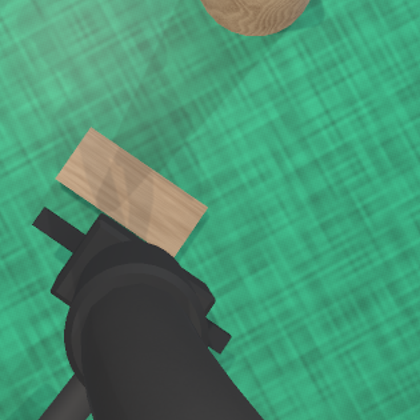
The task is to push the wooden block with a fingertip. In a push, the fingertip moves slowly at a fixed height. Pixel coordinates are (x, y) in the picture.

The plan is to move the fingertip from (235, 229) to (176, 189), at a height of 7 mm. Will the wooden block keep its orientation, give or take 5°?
No
